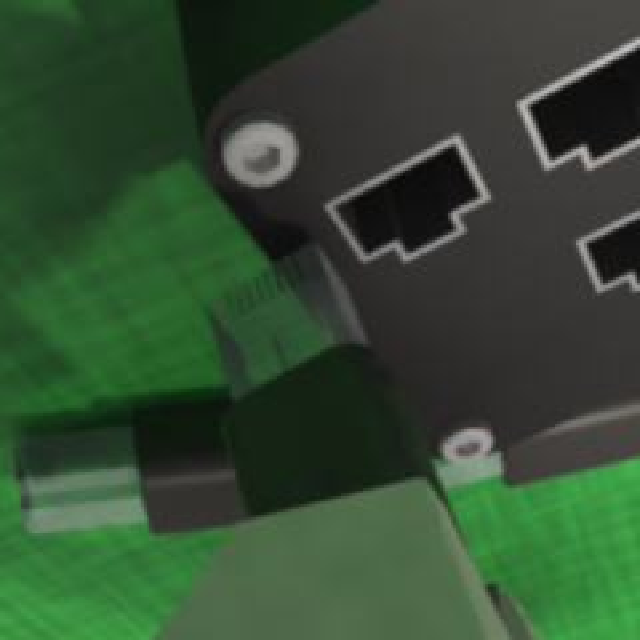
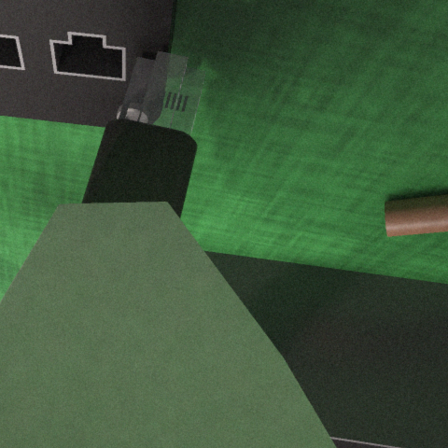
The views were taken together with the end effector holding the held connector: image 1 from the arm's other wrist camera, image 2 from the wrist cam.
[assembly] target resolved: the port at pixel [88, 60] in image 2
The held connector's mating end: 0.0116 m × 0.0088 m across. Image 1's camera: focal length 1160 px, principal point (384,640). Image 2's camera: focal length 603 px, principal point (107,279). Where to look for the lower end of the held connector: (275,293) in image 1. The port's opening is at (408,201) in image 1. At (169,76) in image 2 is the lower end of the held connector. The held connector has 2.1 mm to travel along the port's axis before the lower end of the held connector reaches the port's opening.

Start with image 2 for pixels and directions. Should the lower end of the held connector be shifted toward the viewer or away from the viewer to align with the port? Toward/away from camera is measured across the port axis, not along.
away
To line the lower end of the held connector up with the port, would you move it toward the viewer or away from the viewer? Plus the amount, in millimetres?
2 mm away
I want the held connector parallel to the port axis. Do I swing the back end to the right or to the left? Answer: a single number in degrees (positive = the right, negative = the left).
6
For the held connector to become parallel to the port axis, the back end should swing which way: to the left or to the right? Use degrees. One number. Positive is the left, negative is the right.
-6
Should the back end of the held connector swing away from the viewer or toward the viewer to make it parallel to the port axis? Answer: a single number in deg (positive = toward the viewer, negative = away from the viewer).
1
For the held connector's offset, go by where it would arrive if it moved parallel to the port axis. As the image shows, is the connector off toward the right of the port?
Yes
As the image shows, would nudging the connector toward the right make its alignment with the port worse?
Yes
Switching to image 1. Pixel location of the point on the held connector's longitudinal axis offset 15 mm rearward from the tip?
(315,411)
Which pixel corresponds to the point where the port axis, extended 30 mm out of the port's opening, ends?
(486,467)
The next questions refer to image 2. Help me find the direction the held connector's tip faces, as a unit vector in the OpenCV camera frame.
[0.25, -0.89, 0.38]
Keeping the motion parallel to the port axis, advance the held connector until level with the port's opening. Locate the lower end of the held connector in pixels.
(171,67)
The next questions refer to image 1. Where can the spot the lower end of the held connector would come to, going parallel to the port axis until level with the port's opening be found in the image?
(272,277)
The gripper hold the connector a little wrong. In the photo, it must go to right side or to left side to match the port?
Right side
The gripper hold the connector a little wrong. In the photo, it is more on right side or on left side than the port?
Left side
